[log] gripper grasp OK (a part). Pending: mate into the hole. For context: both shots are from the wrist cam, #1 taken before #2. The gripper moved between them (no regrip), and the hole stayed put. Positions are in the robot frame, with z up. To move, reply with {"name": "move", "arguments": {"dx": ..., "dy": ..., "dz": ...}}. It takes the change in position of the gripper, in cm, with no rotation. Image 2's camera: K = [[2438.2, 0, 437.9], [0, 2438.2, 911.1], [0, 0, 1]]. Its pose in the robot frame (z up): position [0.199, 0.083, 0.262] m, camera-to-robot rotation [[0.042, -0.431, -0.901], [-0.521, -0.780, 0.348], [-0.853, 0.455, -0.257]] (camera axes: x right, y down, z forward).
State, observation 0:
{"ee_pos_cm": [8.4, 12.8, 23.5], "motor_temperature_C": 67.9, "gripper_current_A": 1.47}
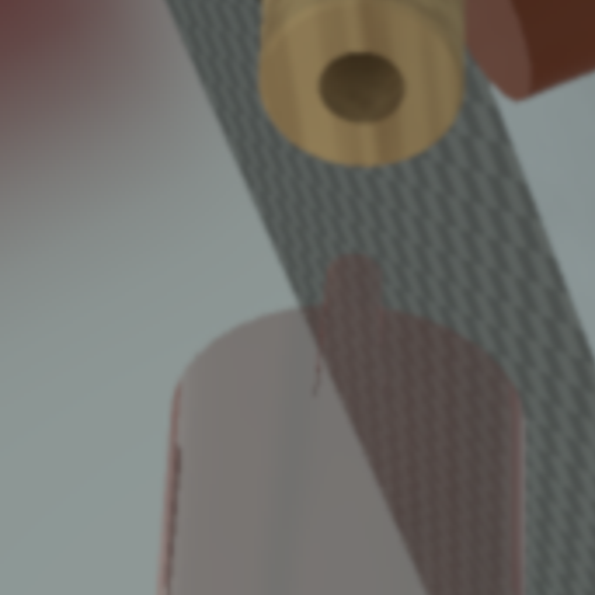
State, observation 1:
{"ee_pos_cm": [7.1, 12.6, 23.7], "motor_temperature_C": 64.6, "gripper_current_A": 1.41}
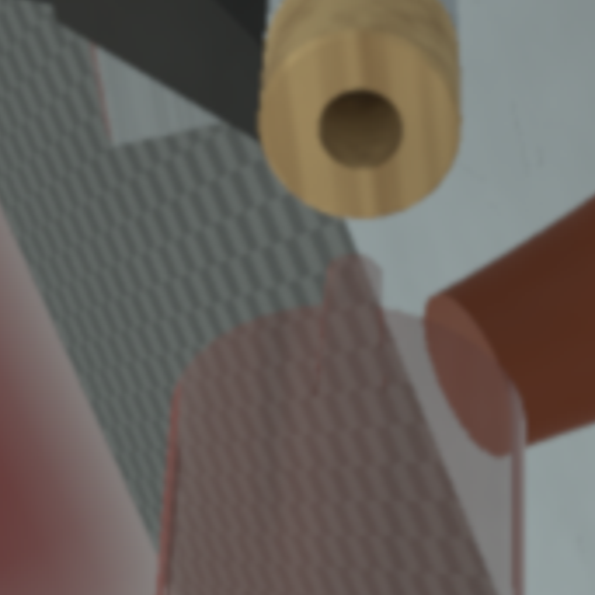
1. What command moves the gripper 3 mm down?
{"name": "move", "arguments": {"dx": 0.0, "dy": 0.0, "dz": -0.3}}

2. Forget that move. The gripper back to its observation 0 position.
{"name": "move", "arguments": {"dx": 1.3, "dy": 0.2, "dz": -0.2}}
